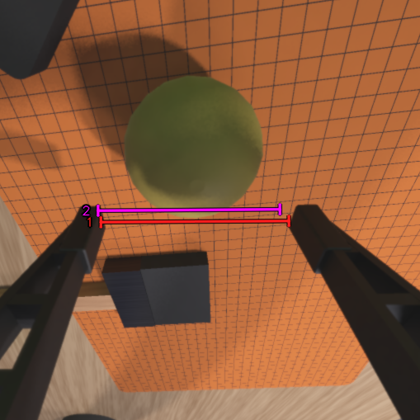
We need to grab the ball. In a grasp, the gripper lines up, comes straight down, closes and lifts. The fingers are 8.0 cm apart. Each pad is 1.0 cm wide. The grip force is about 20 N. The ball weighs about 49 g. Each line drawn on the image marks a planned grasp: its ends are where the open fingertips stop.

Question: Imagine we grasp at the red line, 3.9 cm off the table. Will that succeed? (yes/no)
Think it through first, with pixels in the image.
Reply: Open fingertips: (100, 222) and (288, 220)
Way in: clear.
The fingers overlap it by 0.4 cm from their tips.
They meet a corner or a slope.
That's too steep for friction to hold.
Answer: no
